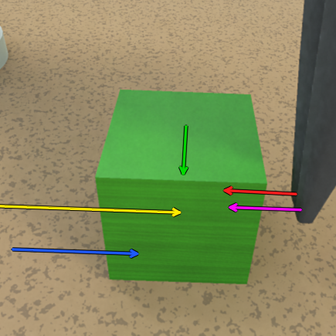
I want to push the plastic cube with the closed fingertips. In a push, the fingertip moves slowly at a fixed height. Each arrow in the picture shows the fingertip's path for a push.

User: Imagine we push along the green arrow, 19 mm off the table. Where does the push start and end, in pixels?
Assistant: From (186, 126) to (183, 173)

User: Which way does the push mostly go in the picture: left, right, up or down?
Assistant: down

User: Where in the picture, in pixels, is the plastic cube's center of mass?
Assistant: (182, 184)

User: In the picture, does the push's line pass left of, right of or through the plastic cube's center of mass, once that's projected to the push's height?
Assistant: Through it

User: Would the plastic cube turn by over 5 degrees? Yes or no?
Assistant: No
